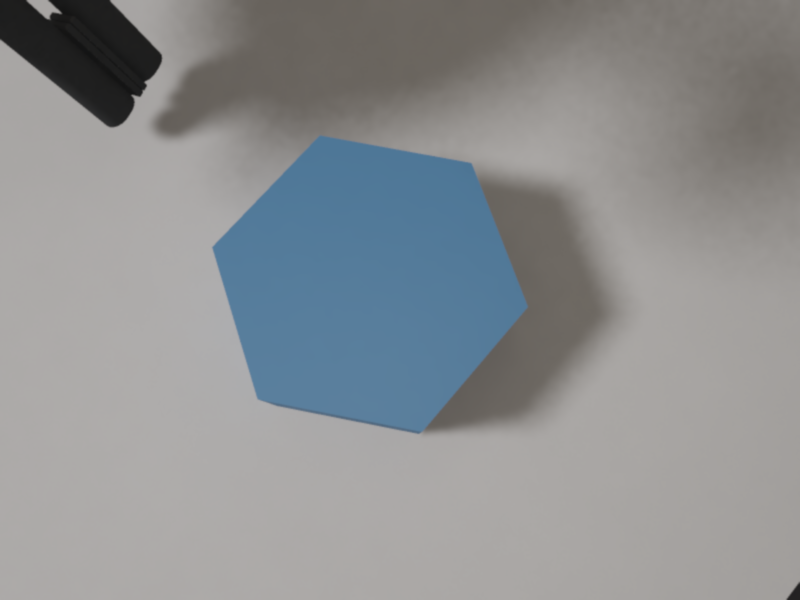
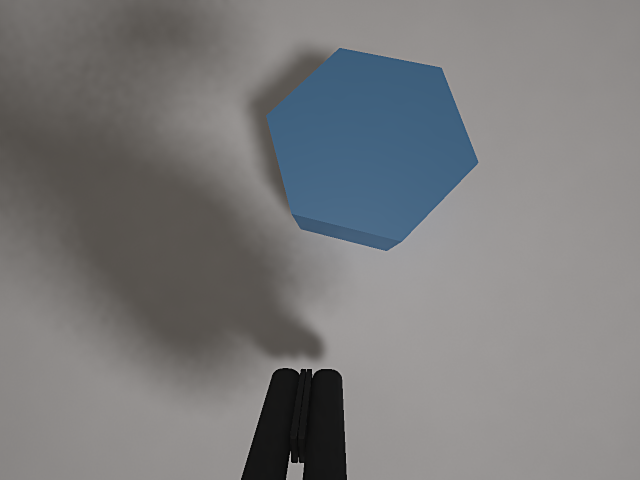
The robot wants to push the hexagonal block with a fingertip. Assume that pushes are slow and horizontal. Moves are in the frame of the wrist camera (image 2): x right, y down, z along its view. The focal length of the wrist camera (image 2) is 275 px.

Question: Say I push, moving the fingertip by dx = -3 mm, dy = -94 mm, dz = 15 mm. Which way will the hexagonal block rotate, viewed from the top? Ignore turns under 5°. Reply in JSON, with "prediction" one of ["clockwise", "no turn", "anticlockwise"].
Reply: {"prediction": "clockwise"}
